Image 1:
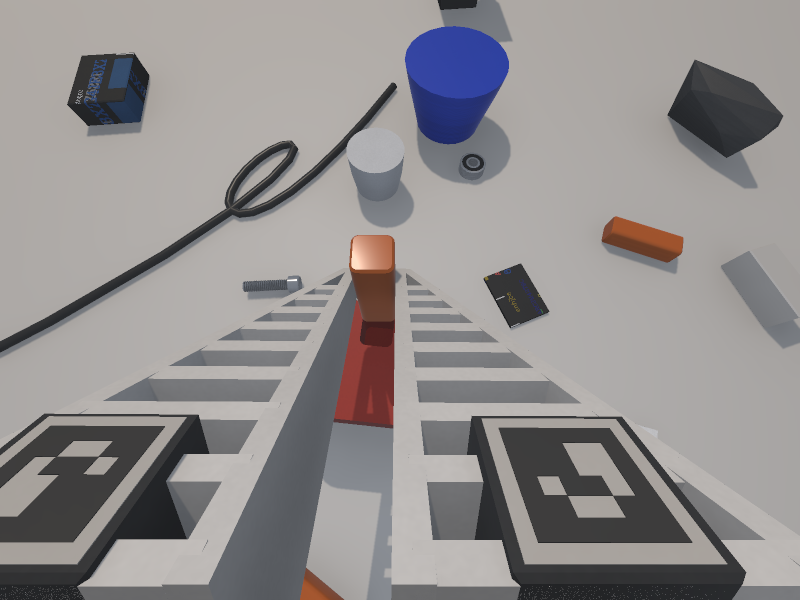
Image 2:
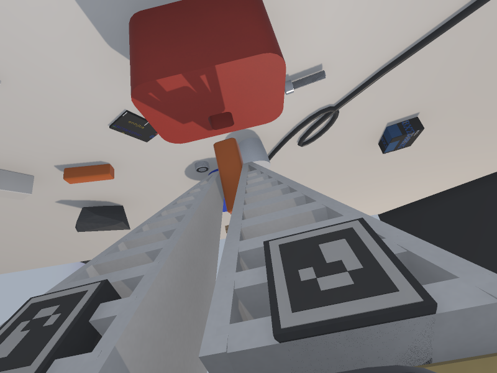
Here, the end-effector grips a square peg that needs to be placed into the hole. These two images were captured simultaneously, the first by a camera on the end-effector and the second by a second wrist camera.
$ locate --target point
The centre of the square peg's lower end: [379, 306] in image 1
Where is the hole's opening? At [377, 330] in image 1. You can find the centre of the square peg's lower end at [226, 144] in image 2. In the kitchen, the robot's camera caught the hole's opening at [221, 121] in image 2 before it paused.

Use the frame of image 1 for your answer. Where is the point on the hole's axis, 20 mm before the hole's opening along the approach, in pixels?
[374, 314]
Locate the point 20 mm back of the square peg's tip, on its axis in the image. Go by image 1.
[376, 282]
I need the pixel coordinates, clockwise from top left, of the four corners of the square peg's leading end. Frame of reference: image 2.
[213, 143], [233, 136], [238, 146], [219, 151]
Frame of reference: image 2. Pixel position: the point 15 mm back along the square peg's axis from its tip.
[231, 168]
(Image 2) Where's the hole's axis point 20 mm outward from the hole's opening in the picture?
[227, 152]
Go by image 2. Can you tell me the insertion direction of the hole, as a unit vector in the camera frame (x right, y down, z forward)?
[-0.21, -0.91, 0.35]
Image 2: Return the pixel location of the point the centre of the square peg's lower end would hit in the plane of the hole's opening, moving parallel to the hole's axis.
[222, 127]
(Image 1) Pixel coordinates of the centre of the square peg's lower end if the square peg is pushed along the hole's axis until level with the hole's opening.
[380, 316]
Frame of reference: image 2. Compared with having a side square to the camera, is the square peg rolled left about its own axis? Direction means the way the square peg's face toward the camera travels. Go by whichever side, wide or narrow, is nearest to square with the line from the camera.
yes
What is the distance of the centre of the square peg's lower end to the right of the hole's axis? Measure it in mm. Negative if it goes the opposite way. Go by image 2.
0
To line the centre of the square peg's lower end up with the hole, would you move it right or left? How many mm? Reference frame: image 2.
0 mm
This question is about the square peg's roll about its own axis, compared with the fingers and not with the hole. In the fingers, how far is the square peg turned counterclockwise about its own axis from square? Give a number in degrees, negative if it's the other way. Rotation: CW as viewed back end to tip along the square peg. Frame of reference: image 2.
0
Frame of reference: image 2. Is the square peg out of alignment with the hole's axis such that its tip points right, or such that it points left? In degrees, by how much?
1° left
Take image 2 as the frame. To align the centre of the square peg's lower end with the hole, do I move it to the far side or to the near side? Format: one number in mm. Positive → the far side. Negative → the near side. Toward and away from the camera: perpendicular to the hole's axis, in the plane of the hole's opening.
-6
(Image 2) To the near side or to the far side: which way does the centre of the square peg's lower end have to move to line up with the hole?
near side
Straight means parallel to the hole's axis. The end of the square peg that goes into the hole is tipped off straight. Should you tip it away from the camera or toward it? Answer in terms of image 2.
away
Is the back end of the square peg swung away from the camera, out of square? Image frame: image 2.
Yes
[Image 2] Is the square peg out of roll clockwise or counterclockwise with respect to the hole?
counterclockwise
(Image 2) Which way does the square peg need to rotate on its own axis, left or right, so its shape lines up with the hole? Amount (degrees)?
6° right
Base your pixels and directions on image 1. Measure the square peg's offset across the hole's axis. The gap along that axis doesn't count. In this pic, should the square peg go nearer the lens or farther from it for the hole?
Nearer
